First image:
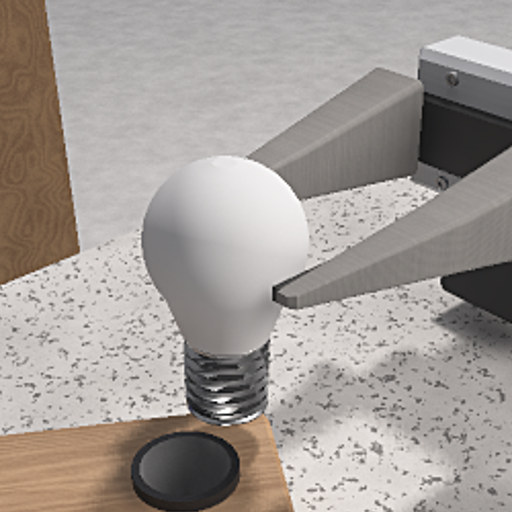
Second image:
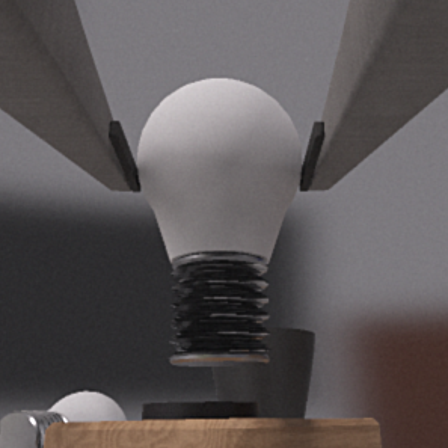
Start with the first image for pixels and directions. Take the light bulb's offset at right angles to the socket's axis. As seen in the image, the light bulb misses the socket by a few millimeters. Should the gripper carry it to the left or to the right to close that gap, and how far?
To the left, 13.8 mm

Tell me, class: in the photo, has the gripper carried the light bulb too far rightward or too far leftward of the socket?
It has carried it too far rightward.

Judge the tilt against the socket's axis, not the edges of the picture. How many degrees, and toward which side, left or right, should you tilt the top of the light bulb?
2 degrees, left

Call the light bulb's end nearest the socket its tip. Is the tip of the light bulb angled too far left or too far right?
Too far left

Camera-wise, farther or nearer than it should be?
Farther

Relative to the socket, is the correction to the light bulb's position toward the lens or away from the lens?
Toward the lens
